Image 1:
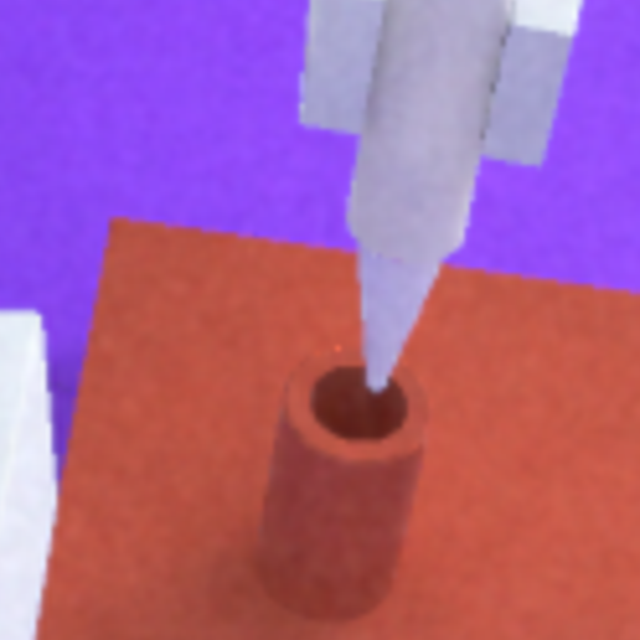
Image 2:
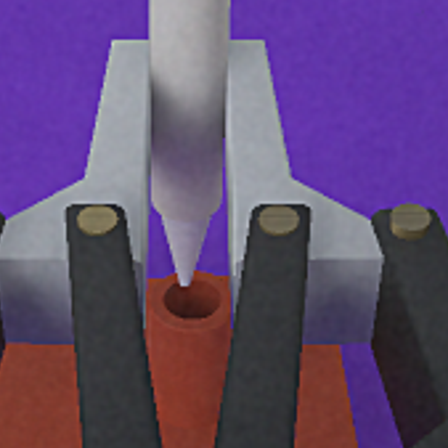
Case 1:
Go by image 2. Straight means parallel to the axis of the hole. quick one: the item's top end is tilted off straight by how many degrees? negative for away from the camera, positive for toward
+5°
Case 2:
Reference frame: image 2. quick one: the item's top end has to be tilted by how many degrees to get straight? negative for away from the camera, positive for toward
-5°
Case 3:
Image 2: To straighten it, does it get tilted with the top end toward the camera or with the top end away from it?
Top away
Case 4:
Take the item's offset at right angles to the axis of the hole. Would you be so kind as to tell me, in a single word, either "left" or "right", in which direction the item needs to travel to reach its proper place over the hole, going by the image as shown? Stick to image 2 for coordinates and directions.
right
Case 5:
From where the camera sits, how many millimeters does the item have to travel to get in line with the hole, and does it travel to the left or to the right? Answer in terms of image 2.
1 mm, to the right
